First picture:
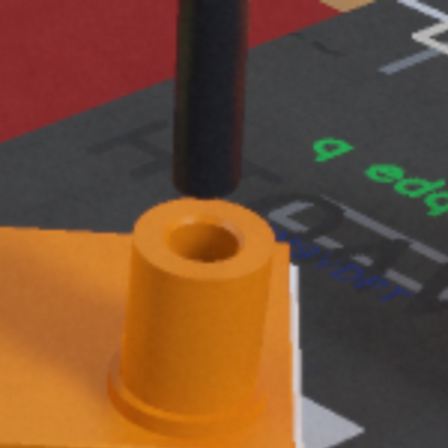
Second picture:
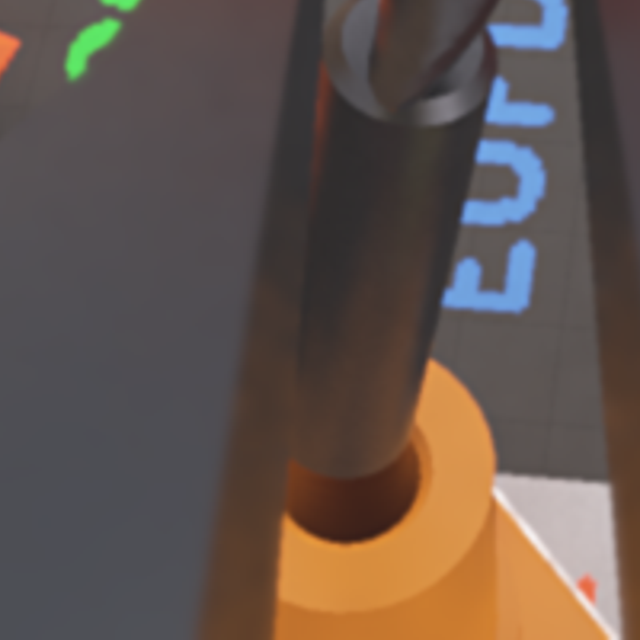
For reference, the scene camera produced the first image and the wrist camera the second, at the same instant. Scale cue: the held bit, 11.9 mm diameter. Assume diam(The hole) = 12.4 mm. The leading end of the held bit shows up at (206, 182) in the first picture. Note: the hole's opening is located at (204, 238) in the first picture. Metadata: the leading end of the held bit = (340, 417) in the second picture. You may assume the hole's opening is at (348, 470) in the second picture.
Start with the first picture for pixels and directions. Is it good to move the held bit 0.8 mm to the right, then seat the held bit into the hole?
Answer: No. Tilt the held bit's rear end 3.1 degrees to the right and 8.2 degrees further from the camera, pivoting on its leading end. Then make that move, and slide it straight in.
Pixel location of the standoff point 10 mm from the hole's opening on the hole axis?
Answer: (209, 190)
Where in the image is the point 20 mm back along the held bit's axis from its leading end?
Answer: (209, 93)
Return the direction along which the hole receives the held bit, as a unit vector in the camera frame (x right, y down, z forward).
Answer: [0.00, 0.73, 0.68]
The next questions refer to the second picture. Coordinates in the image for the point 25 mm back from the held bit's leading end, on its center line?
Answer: (372, 252)
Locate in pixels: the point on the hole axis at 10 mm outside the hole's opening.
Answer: (341, 415)
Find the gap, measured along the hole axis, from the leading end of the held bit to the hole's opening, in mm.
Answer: 11.4
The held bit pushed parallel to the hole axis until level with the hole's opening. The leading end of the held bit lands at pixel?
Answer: (348, 480)
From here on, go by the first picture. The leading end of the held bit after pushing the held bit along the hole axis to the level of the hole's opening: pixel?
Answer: (200, 236)
